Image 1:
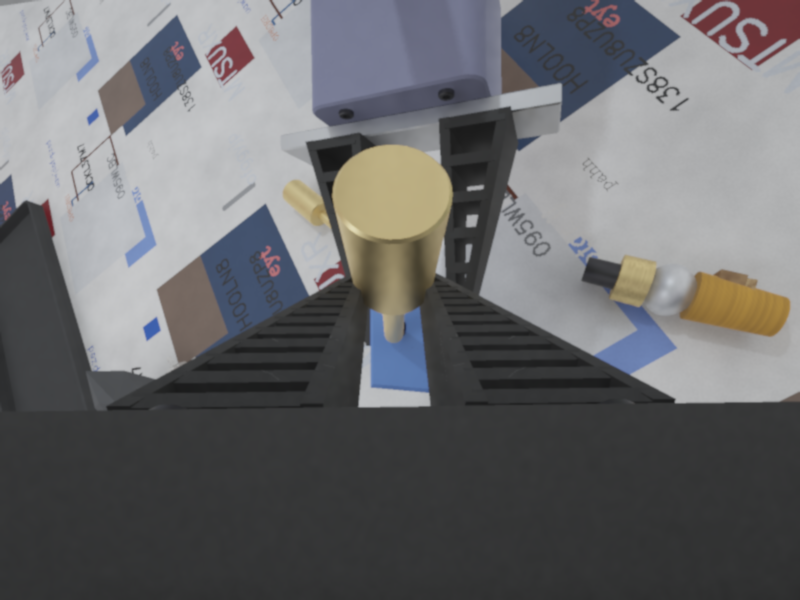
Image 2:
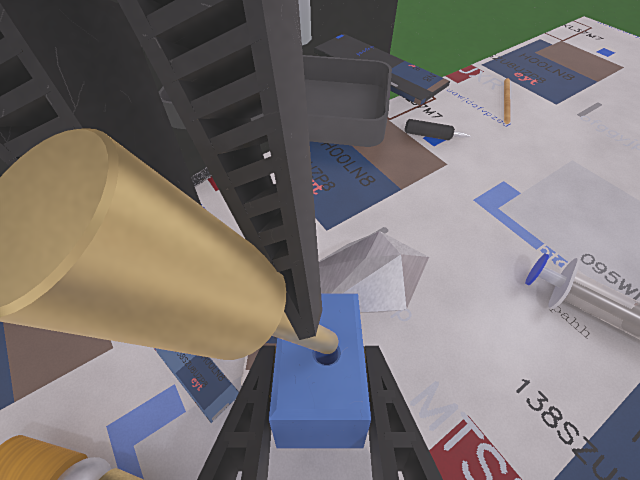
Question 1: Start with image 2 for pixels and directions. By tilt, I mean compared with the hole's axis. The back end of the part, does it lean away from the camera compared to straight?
No

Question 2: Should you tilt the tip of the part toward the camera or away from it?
toward

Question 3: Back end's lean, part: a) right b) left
b

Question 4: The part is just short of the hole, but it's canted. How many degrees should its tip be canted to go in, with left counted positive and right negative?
+19°

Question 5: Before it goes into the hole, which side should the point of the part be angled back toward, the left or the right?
It should be angled back toward the left.

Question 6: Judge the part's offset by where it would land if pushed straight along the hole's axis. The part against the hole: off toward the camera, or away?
away
